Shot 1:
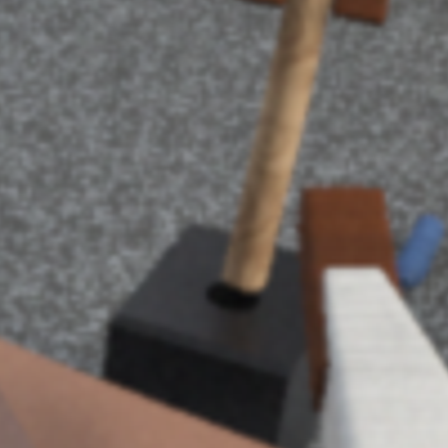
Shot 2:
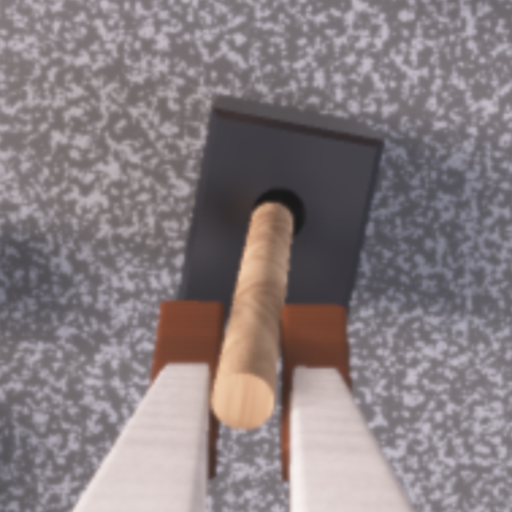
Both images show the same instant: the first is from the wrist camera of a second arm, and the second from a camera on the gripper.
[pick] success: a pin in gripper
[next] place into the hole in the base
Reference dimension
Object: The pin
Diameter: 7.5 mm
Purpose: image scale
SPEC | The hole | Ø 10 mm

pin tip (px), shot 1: (243, 279)
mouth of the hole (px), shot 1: (232, 296)
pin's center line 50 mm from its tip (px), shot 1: (306, 8)
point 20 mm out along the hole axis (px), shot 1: (249, 197)
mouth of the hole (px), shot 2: (279, 214)
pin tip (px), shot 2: (272, 222)
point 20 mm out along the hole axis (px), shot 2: (280, 234)
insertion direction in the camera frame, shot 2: [0.00, -0.19, 0.98]
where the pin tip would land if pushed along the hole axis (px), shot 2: (272, 219)
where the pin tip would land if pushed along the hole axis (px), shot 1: (240, 294)
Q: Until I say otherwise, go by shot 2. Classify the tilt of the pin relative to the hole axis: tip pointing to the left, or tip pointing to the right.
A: right
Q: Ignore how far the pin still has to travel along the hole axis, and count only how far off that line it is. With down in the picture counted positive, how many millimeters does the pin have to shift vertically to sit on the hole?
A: -1.0 mm
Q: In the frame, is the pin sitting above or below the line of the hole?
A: Below
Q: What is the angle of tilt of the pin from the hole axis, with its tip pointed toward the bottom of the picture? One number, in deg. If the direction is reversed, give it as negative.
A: -7
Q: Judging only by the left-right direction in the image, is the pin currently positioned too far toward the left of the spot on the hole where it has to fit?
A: Yes
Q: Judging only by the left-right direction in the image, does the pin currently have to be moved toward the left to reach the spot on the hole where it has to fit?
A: No
